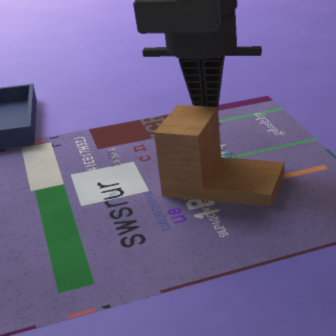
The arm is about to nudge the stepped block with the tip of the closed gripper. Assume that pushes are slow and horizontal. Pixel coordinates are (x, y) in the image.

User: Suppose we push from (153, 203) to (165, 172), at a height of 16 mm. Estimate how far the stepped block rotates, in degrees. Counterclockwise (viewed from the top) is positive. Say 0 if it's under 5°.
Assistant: -18
